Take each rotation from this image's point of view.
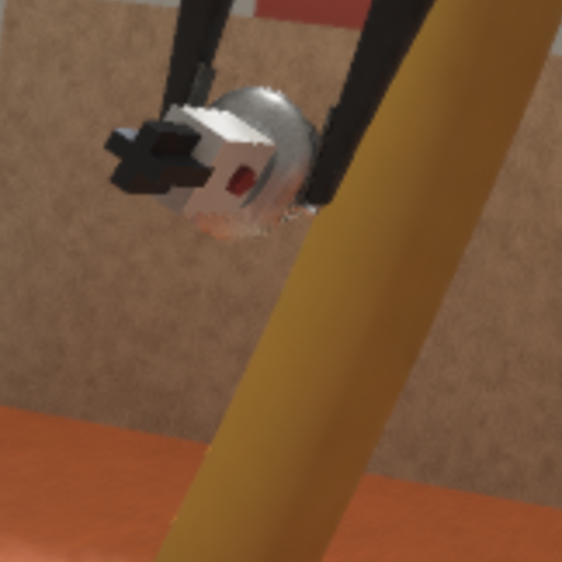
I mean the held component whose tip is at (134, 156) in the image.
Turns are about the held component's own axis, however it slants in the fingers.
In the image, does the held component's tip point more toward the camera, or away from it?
Toward
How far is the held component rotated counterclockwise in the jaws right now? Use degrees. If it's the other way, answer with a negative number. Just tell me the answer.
-14
